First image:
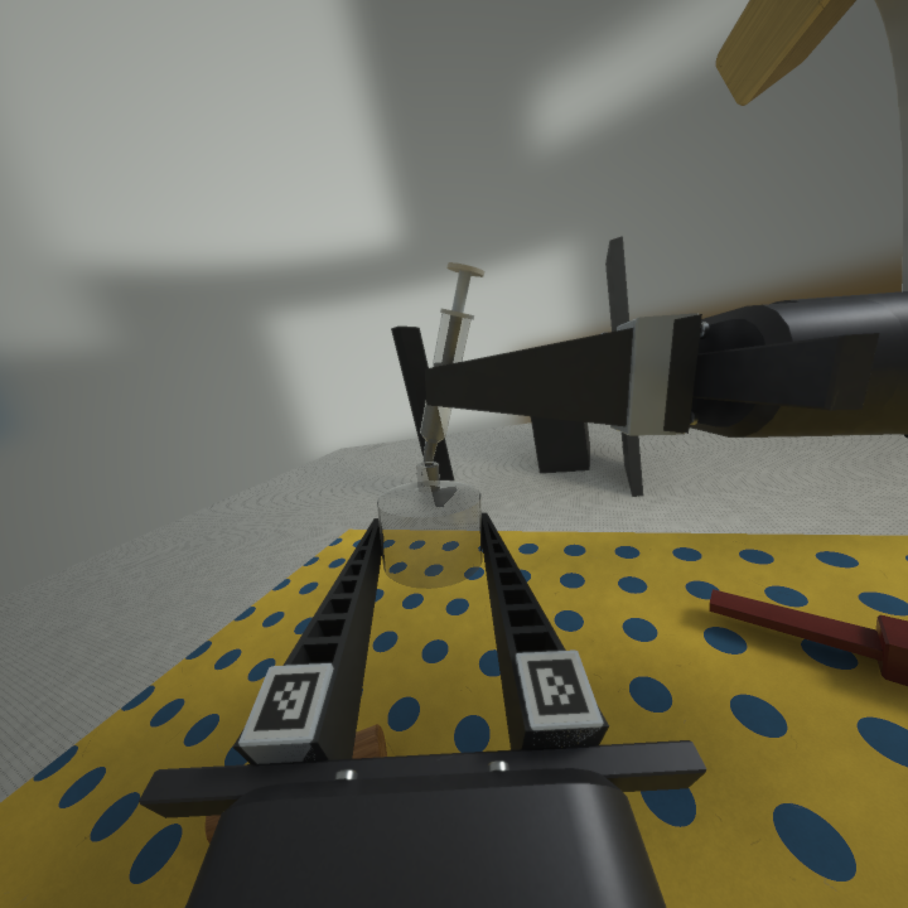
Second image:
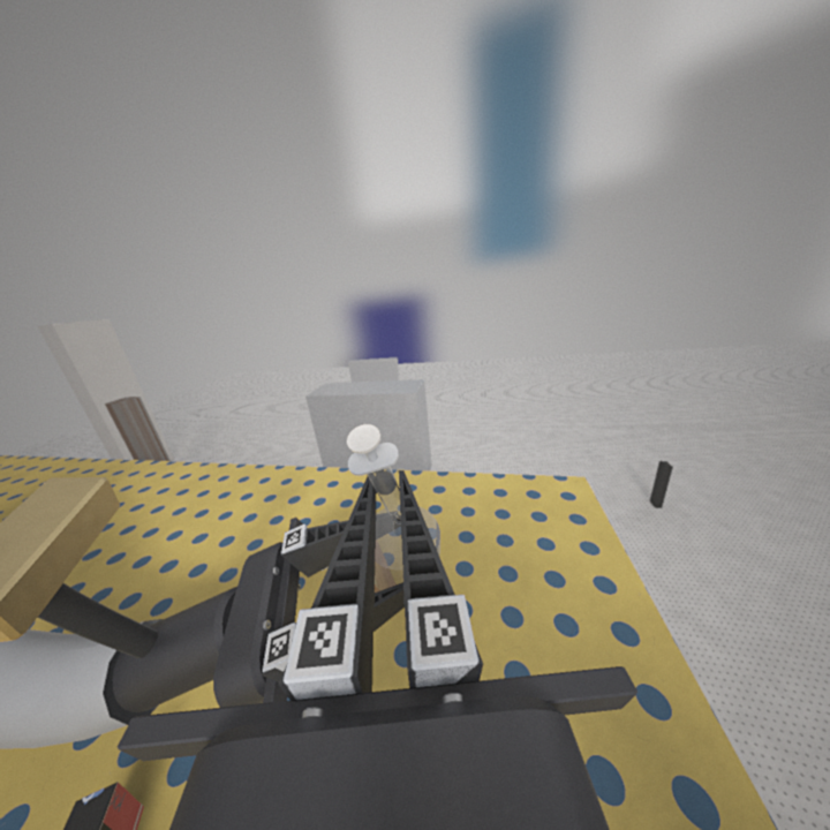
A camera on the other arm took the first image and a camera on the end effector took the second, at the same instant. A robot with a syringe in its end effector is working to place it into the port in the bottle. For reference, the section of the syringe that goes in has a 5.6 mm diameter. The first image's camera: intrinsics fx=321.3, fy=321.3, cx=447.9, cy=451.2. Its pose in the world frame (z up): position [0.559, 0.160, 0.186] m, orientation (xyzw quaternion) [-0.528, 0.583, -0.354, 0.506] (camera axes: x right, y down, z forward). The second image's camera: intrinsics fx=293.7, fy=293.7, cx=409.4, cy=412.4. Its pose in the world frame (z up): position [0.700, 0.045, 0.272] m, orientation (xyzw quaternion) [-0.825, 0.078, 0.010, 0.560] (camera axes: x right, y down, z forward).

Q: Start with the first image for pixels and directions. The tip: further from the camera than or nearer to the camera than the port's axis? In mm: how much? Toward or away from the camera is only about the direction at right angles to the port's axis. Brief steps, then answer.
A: The first image: tip at (427, 462), port at (427, 464)
The second image: tip at (400, 516), port at (401, 517)
Let g be the gap along the axis, d the offset away from the first image's camera, and s the offset to the right in the first image
s ≈ 0.0 mm
In the first image it looks 0.8 mm out along the axis: 0.97 g + 0.25 d = 0.8
In the second image it looks -0.2 mm across the axis (right is positive): 0.98 d + 0.19 s = -0.2
Solving: g = 0.9 mm, d = -0.2 mm
So: 0.2 mm nearer

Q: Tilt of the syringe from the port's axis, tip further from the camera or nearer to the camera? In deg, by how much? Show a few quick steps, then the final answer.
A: If it were straight, the syringe would be seen about 76° from end-on
It's seen about 65° from end-on
Its rear end leans 76 - 65 = 11° nearer to the camera, so its tip points further from the camera
So: 11° further

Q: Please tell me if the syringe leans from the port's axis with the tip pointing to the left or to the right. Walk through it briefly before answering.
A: Tip at (427, 462)
50 mm back along its center line: (449, 350)
If it were straight, that would be at (420, 348)
The difference has a component of 28.1 px to the right
At about 2.44 px/mm, that's 28.1 / 2.44 = 11.5 mm
Its rear end leans asin(11.5 / 50) = 13° that way, so its tip points to the left
So: left
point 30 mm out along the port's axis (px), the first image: (423, 397)
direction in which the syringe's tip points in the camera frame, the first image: [-0.20, 0.90, 0.39]
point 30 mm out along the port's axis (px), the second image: (398, 480)
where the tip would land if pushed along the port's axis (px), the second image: (400, 517)
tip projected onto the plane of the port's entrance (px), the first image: (427, 464)

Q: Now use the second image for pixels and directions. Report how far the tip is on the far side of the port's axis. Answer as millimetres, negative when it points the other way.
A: -0.1
